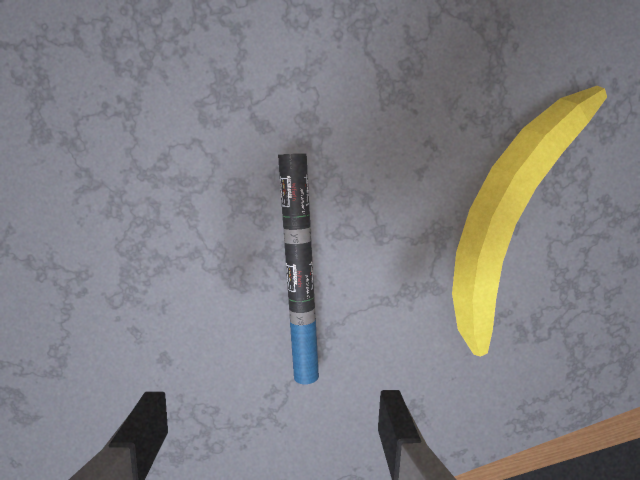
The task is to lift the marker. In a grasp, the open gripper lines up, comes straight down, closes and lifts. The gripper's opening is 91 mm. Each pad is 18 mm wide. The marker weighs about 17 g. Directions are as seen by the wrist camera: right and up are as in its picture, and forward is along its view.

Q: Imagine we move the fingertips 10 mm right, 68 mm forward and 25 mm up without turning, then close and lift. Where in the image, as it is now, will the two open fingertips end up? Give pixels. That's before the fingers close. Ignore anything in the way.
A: (230, 318) and (376, 318)

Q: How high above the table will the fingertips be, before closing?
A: 7 mm

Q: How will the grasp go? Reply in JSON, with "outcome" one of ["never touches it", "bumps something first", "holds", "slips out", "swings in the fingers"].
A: {"outcome": "holds"}

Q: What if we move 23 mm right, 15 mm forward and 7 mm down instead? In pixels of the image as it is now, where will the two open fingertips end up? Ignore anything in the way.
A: (231, 411) and (421, 410)

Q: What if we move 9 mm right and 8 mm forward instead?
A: (196, 403) and (396, 401)

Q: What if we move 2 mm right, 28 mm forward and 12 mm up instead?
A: (195, 361) and (374, 361)

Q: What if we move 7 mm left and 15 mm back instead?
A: (131, 431) and (366, 428)

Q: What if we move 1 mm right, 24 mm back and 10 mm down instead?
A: (140, 474) and (392, 469)

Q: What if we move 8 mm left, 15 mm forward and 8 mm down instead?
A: (164, 414) and (358, 413)
